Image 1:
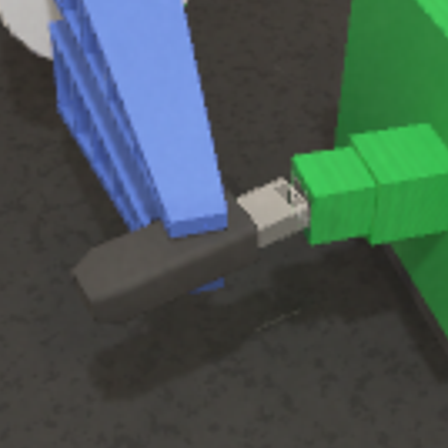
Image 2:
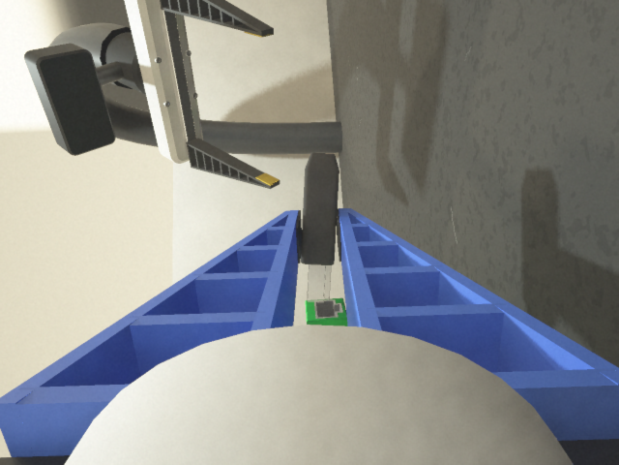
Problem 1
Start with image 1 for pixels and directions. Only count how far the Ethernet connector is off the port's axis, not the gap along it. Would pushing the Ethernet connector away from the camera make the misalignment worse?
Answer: No
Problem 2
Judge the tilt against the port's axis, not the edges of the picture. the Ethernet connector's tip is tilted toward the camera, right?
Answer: no
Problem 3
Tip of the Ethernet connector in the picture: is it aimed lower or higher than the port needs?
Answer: higher
